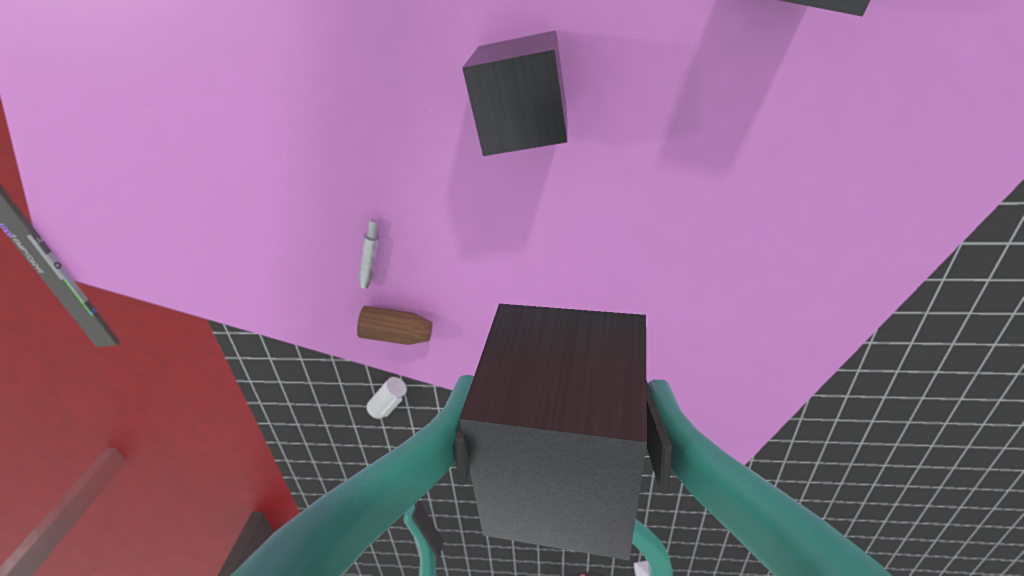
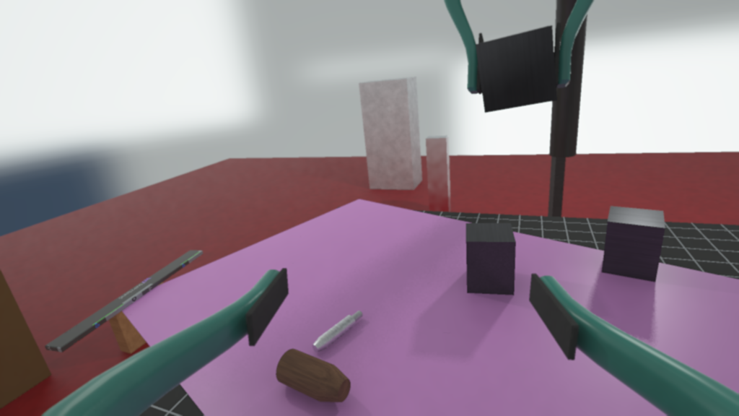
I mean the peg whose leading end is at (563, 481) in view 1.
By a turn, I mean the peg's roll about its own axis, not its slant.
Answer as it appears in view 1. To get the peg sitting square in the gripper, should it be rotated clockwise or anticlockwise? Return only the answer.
anticlockwise

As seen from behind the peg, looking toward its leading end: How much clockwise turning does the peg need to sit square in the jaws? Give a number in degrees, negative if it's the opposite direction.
-7

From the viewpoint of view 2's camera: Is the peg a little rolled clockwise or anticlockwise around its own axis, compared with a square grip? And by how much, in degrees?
7 degrees anticlockwise
